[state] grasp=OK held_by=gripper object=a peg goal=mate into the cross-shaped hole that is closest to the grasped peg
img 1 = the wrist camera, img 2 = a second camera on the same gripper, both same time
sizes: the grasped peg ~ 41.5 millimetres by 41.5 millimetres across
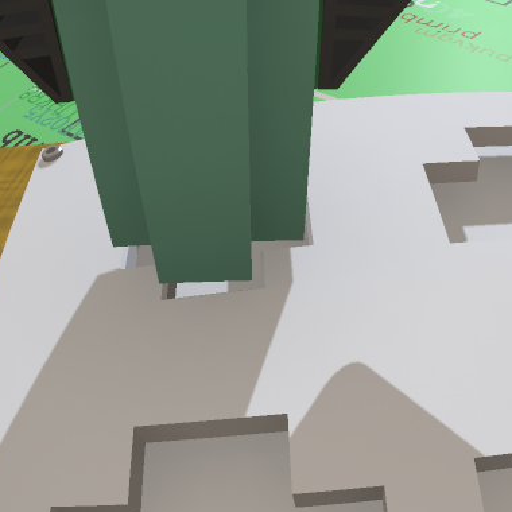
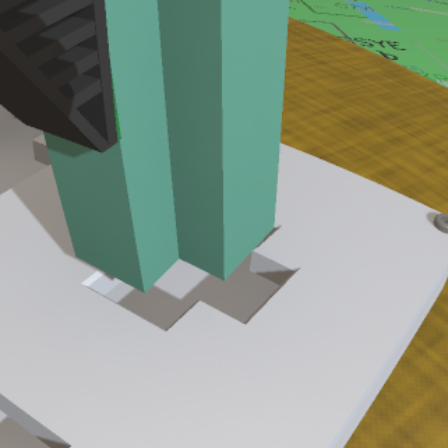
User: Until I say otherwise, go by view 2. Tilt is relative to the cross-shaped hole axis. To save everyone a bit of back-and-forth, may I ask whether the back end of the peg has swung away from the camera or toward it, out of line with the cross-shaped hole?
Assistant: Toward
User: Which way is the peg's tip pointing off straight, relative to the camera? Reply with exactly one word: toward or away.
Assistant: away
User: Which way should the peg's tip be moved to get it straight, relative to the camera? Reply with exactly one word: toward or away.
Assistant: toward
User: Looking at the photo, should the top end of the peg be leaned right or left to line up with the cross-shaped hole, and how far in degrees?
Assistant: Right, 5°
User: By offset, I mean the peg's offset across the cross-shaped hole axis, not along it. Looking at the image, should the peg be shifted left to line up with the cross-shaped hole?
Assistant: No
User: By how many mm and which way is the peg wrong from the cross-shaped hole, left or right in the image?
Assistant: 4.1 mm left
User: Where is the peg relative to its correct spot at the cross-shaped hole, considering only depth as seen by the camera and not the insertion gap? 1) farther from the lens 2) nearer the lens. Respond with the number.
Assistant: 1
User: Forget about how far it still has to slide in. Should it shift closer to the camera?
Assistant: Yes
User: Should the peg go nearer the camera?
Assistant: Yes
